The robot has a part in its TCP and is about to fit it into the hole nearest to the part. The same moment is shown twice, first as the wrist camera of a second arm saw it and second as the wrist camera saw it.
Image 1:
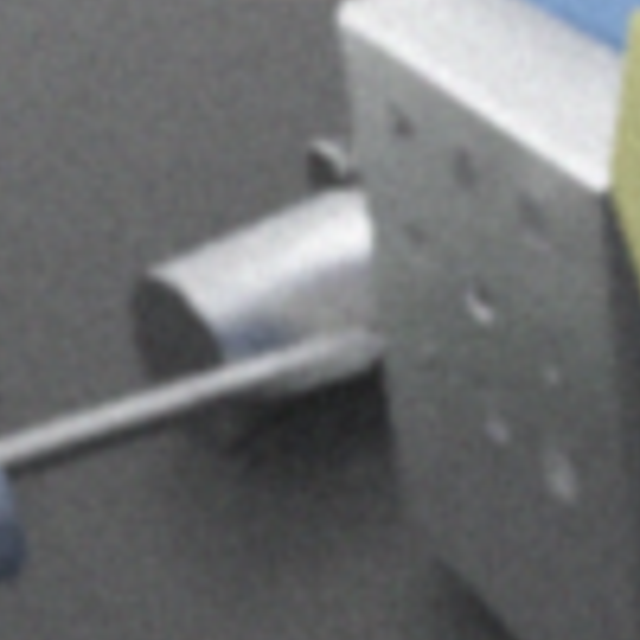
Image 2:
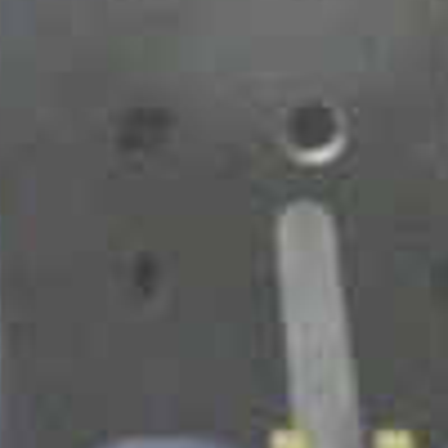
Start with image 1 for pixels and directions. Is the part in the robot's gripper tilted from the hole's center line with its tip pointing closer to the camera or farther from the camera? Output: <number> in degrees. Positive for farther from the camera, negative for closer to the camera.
-1
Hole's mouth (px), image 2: (312, 130)
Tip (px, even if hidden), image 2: (302, 213)
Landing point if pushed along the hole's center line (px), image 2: (293, 157)
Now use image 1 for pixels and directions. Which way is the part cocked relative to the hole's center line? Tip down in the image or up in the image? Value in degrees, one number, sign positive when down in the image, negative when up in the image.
1
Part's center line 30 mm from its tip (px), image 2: (321, 384)
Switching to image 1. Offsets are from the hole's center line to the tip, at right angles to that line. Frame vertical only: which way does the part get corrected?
Toward the top
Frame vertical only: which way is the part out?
Toward the bottom
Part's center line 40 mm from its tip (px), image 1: (49, 446)
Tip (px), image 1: (382, 340)
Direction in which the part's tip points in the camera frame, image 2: [0.00, -0.55, 0.84]
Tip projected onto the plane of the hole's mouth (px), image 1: (474, 309)
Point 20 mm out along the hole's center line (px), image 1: (319, 349)
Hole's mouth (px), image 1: (478, 294)
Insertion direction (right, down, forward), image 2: [-0.02, -0.55, 0.83]
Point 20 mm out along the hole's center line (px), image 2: (330, 227)
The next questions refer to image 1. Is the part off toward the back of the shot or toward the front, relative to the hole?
Toward the back
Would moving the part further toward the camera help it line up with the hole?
Yes
